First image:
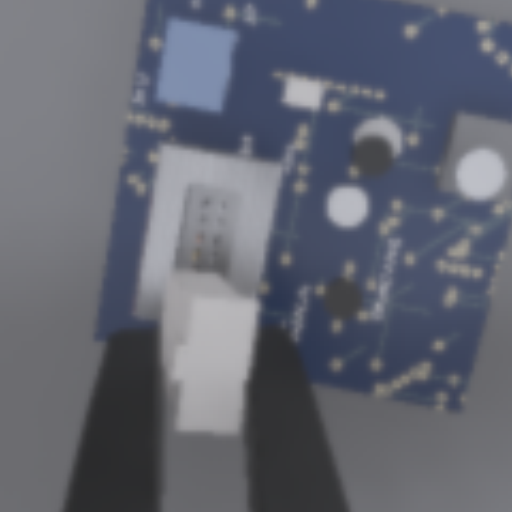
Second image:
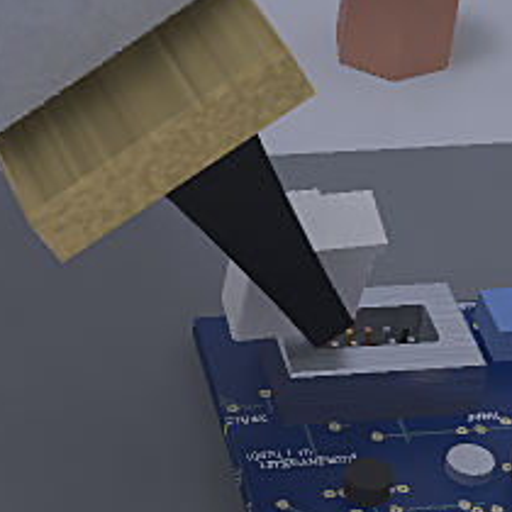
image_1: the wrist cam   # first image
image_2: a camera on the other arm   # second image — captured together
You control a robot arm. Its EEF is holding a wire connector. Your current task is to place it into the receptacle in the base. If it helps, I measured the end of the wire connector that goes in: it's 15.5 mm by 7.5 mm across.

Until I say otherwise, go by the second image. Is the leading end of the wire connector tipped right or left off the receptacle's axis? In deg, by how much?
Left, 5°
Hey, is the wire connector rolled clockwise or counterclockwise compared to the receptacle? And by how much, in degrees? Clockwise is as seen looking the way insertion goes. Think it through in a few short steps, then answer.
Across its leading end, its midline runs from [226, 318] to [345, 305]
Matched to the receptacle, that would run from [225, 315] to [346, 307]
So it's rolled about 3° counterclockwise
Answer: Counterclockwise, 3°
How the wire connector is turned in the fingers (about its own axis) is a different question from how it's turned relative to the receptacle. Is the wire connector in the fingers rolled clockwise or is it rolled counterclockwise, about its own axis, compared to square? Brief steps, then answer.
Across its leading end, its midline runs from [226, 318] to [345, 305]
Square in the fingers, that would run from [229, 326] to [342, 297]
So it's rolled about 9° clockwise
Answer: Clockwise
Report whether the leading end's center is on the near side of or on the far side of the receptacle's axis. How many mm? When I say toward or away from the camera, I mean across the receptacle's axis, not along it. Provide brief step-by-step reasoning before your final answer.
Leading end at [286, 311], receptacle at [372, 326]
Gap along the axis ≈ 3.1 mm
Pushed straight in, it lands at [283, 331]
Its miss has a component of 16.6 px to the near side
Scale that way ≈ 4.77 px/mm
Offset = 16.6 / 4.77 = 3.5 mm
Answer: Near side, 3.5 mm
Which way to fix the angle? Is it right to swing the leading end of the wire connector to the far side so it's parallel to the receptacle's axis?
No
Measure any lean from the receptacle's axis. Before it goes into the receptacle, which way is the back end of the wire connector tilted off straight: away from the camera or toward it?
The back end is tilted 17° toward the camera.
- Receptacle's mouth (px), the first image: [205, 242]
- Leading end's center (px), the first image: [187, 325]
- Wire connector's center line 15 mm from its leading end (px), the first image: [210, 358]
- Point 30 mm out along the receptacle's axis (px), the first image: [179, 279]
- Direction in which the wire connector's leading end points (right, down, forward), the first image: [-0.26, -0.29, 0.92]
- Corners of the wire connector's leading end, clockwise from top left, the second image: [220, 293], [338, 281], [352, 329], [232, 342]
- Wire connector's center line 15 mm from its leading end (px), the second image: [305, 240]
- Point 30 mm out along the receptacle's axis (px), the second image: [403, 126]
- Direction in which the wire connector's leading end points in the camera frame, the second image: [-0.05, 0.55, 0.83]
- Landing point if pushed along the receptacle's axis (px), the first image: [190, 320]
